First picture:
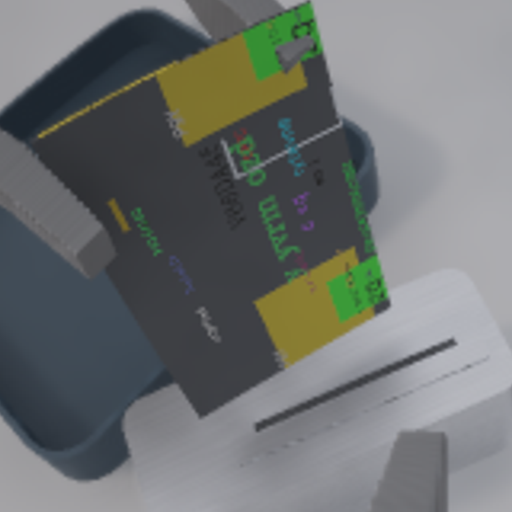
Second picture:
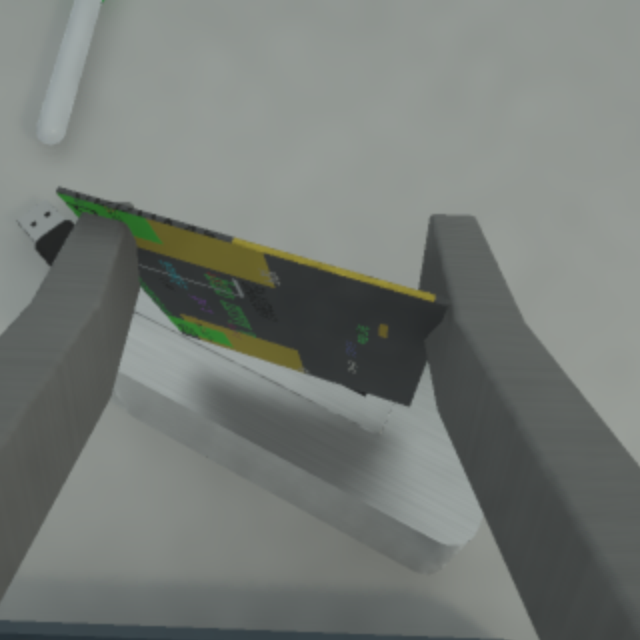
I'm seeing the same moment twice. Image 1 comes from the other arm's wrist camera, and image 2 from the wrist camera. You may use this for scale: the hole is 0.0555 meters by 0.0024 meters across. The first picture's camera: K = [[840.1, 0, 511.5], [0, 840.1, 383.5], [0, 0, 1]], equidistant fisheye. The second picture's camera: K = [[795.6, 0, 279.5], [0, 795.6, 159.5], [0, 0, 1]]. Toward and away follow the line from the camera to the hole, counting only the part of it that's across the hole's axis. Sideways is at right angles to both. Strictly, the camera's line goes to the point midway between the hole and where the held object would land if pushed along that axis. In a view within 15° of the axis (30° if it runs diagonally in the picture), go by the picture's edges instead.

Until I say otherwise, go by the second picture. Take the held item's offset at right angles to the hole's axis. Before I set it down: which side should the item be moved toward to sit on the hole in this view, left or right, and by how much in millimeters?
Left, 7 millimeters
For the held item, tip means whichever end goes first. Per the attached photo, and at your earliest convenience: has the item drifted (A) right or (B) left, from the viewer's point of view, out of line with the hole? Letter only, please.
A
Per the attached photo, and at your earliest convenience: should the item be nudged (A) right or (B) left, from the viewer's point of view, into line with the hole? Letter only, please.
B
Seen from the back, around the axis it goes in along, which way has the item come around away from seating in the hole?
Counterclockwise
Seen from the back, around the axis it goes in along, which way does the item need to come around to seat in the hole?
Clockwise
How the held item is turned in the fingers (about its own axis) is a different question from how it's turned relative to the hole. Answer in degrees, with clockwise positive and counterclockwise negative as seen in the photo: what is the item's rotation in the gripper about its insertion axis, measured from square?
+16°
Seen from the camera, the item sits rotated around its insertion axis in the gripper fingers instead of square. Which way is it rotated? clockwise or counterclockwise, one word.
clockwise
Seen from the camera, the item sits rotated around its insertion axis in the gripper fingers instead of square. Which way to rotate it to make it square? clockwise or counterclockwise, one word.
counterclockwise
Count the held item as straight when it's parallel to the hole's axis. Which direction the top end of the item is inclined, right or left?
It is inclined to the left.
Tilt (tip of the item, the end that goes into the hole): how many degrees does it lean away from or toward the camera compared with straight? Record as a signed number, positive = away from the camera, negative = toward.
9°
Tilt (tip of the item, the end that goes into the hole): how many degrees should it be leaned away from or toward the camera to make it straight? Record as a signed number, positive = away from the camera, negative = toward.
-9°
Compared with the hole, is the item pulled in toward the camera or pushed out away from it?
Pulled in
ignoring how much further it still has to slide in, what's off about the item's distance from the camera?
it's too close
